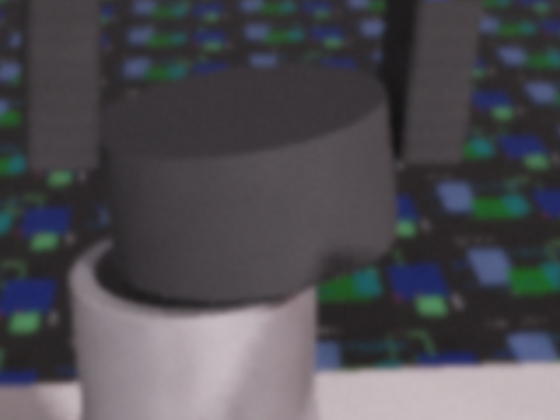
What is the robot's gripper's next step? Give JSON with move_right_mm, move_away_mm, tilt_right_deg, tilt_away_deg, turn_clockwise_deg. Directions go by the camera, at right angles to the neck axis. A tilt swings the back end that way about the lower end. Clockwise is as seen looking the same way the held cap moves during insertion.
{"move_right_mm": -9.2, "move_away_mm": 4.9, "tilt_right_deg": 6, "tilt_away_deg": -1, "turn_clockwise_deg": 0}
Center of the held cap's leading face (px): (256, 239)
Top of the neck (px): (193, 265)
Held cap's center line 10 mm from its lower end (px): (247, 173)
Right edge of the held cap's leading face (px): (397, 221)
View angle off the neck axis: 65.7 degrees
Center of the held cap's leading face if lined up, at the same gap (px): (191, 228)
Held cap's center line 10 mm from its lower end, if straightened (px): (254, 173)
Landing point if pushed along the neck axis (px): (257, 277)
